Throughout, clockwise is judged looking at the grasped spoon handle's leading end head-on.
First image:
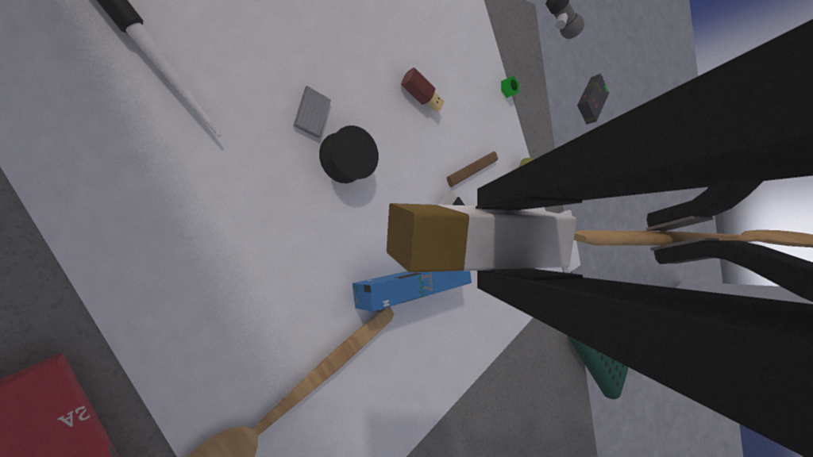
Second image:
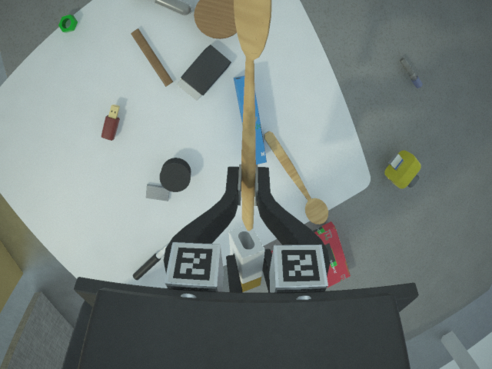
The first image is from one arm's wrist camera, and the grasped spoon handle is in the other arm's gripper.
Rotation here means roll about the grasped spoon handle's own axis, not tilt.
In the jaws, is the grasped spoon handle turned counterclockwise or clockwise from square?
Clockwise
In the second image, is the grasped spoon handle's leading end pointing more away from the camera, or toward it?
Away
